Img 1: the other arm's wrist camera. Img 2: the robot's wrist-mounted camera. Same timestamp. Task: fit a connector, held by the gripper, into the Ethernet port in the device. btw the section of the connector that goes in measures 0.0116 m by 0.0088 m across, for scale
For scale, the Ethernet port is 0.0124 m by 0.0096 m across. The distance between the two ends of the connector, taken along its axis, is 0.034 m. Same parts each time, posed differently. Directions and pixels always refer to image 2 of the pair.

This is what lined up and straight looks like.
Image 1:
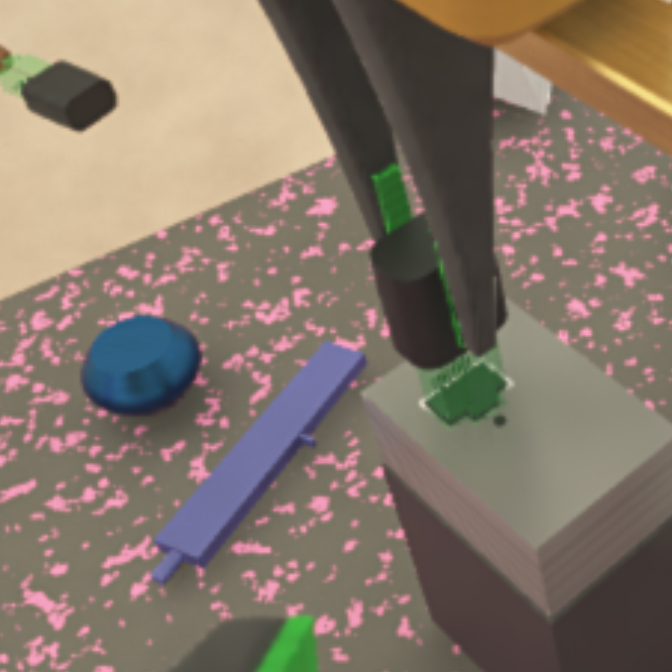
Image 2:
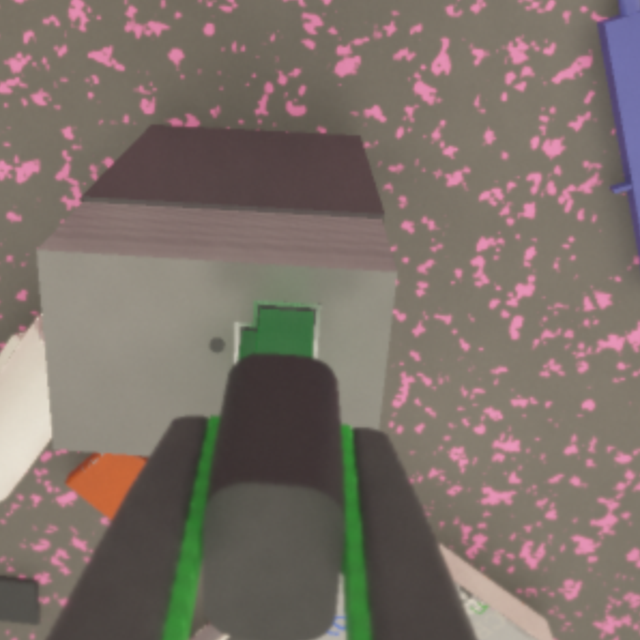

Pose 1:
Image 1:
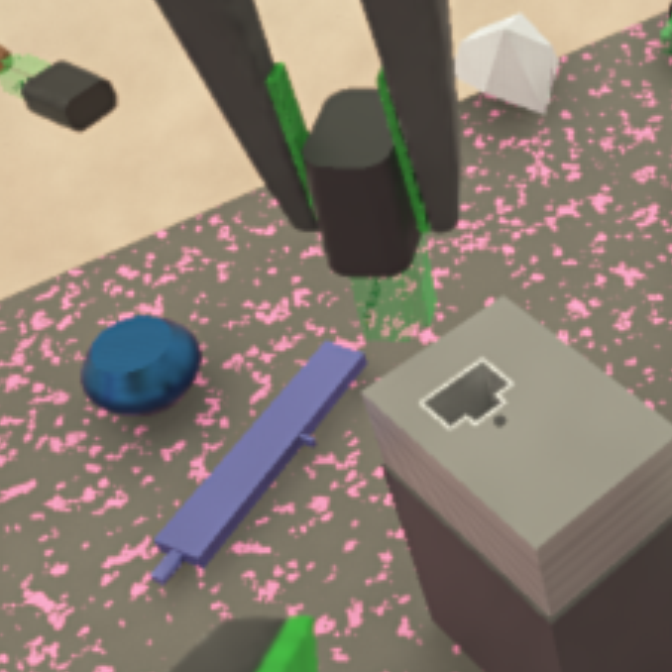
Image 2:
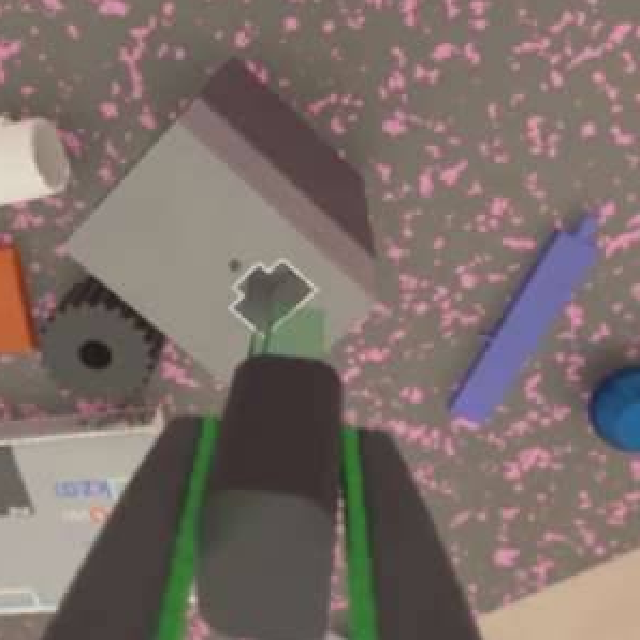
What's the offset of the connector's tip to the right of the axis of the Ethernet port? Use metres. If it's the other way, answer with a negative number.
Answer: +0.0043
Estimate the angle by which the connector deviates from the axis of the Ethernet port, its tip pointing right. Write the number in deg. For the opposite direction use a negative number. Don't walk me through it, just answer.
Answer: +2.1
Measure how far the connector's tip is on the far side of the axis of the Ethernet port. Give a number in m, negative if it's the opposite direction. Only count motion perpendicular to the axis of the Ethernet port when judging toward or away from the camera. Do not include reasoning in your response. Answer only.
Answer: -0.0076
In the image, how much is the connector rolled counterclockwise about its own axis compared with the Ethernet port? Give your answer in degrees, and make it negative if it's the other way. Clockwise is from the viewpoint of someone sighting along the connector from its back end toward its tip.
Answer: +40.8
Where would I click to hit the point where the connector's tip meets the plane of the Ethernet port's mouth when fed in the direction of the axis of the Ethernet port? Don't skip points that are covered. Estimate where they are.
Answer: [303, 261]
